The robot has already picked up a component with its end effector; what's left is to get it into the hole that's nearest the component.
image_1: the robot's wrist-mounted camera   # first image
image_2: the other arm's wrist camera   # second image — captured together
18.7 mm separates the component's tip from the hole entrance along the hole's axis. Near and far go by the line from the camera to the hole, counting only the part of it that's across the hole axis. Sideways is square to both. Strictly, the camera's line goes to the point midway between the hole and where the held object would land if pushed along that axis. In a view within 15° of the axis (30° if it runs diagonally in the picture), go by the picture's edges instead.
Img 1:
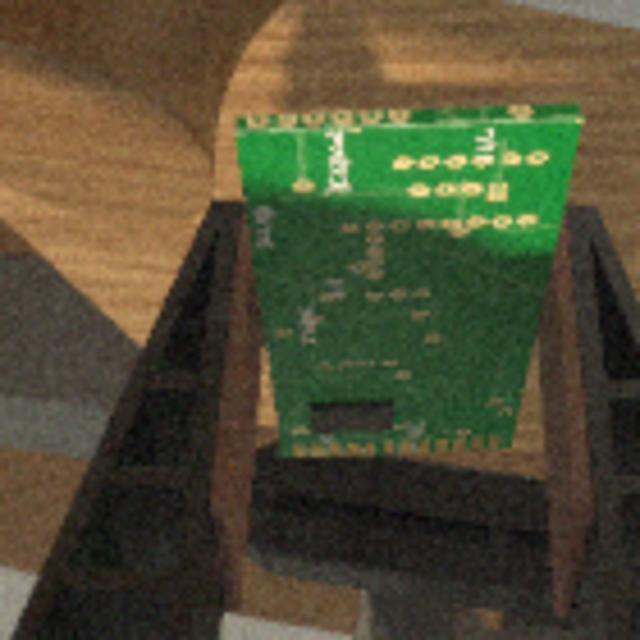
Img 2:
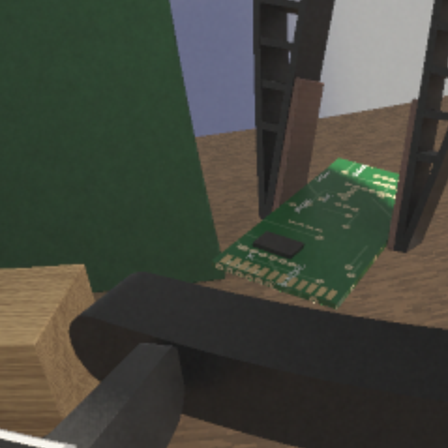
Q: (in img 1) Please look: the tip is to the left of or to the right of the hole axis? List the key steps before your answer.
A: Tip at [396, 447], hole at [381, 518]
Gap along the axis ≈ 18.7 mm
Pushed straight in, it lands at [388, 482]
Its miss has a component of 6.7 px to the right
Scale that way ≈ 7.99 px/mm
Offset = 6.7 / 7.99 = 0.8 mm
Final answer: right

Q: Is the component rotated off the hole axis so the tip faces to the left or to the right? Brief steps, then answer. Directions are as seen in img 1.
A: Tip at [396, 447]
50 mm back along its center line: [404, 237]
If it were straight, that would be at [429, 303]
The difference has a component of 23.8 px to the left
At about 11.87 px/mm, that's 23.8 / 11.87 = 2.0 mm
Its rear end leans asin(2.0 / 50) = 2° that way, so its tip points to the right
Final answer: right

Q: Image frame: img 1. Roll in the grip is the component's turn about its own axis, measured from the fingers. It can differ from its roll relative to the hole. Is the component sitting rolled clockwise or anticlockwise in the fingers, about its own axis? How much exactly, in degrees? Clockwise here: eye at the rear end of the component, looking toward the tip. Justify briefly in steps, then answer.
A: Across its tip, its midline runs from [282, 452] to [510, 441]
Square in the fingers, that would run from [282, 445] to [510, 448]
So it's rolled about 4° anticlockwise
Final answer: anticlockwise, 4°

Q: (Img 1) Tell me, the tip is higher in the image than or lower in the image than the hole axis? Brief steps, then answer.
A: Tip at [396, 447], hole at [381, 518]
Gap along the axis ≈ 18.7 mm
Pushed straight in, it lands at [388, 482]
Its miss has a component of 35.4 px toward the top of the picture
Scale that way ≈ 7.75 px/mm
Offset = 35.4 / 7.75 = 4.6 mm
Final answer: higher

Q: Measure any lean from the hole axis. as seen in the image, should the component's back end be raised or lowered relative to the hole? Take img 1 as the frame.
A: it should be lowered.

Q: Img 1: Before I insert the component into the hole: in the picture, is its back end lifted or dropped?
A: Lifted

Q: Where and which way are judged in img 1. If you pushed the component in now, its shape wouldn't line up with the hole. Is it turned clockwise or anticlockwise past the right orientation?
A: It's turned anticlockwise past it.
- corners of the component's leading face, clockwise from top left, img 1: [282, 445], [509, 435], [510, 448], [282, 458]
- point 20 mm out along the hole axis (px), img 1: [390, 483]
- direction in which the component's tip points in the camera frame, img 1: [0.00, 0.54, 0.84]
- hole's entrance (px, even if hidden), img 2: [215, 318]
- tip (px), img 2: [272, 285]
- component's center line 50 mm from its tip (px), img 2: [360, 196]
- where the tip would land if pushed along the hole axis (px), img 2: [221, 339]
